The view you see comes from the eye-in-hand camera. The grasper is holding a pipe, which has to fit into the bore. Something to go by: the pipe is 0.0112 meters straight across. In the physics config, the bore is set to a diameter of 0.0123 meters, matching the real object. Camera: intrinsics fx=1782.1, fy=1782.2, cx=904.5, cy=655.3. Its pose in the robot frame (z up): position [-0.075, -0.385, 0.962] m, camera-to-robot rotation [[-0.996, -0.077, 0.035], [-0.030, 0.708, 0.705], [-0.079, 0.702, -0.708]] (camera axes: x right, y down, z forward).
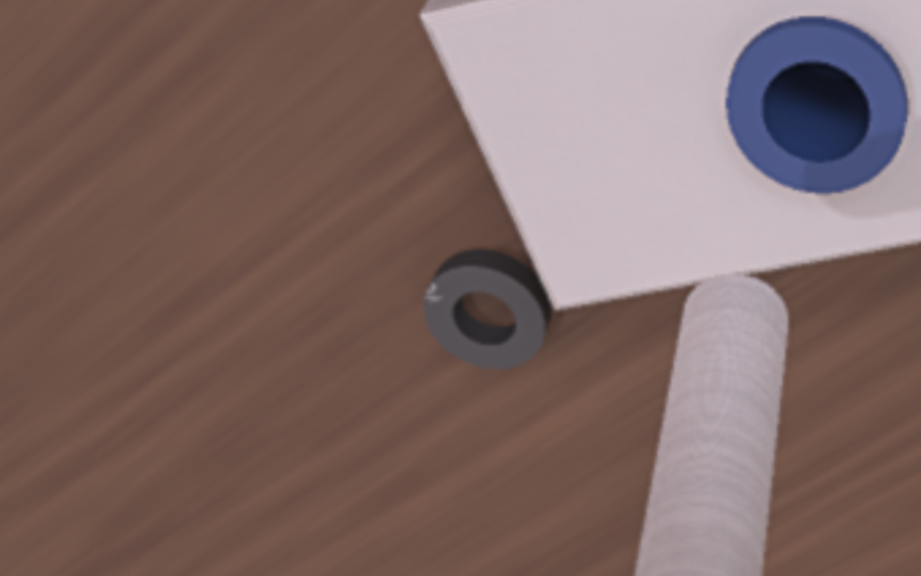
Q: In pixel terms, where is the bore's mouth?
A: (815, 112)

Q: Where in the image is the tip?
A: (736, 319)

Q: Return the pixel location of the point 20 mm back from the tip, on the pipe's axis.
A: (719, 430)

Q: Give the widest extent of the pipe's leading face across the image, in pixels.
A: 105

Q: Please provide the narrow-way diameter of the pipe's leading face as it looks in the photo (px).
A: 88

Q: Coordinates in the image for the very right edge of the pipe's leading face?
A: (786, 331)

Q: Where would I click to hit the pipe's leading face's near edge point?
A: (746, 275)

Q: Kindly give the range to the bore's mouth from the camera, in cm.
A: 20.9 cm

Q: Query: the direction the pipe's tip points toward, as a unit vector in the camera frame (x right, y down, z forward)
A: [0.01, -0.69, 0.73]

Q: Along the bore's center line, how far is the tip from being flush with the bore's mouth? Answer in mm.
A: 24 mm

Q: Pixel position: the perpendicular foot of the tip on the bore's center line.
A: (788, 227)

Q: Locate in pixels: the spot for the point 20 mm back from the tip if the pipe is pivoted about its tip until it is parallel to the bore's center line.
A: (706, 433)

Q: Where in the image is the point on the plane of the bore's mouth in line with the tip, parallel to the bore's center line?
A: (766, 201)

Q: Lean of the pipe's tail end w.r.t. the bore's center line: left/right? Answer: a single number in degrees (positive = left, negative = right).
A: -3

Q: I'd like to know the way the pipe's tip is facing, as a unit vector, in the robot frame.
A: [0.07, 0.03, -1.00]

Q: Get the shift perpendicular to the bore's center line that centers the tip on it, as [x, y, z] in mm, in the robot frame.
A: [-5.9, -11.7, 0.0]

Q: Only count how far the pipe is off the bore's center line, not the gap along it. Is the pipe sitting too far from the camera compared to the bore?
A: Yes

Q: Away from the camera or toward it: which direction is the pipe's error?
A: Away from the camera.

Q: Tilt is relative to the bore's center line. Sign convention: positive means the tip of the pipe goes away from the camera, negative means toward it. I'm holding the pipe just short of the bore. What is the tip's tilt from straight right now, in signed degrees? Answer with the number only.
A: 2

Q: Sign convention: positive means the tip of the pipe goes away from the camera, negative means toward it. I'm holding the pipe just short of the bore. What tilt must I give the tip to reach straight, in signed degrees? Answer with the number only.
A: -2

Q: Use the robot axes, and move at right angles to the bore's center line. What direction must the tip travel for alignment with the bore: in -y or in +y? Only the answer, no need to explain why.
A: -y

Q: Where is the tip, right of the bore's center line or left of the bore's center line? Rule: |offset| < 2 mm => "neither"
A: left
